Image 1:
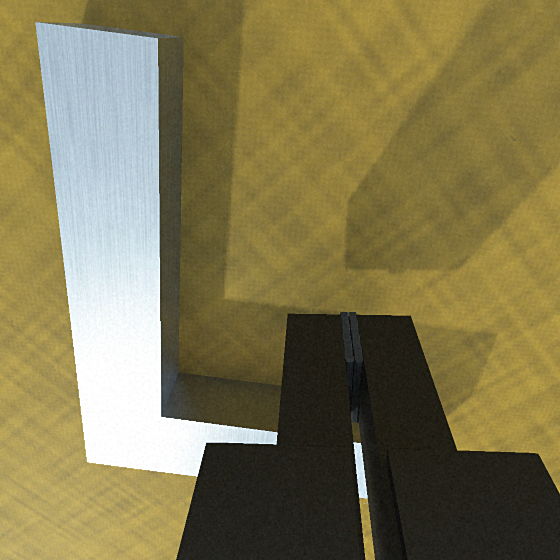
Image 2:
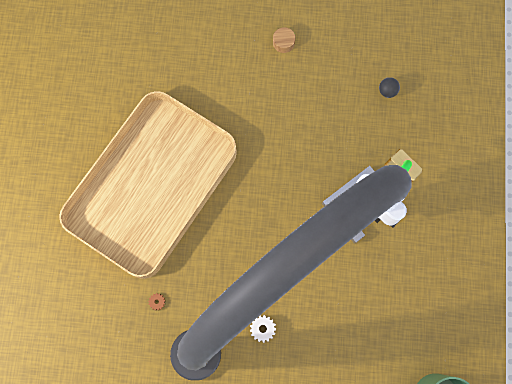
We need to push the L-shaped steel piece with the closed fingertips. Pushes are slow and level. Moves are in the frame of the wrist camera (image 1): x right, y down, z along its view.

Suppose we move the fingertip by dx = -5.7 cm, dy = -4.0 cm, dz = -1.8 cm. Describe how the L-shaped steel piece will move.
It slides, and turns counterclockwise by about 20° (seen from above).

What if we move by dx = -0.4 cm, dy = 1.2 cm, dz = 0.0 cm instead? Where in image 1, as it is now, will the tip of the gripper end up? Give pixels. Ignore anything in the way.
(330, 390)
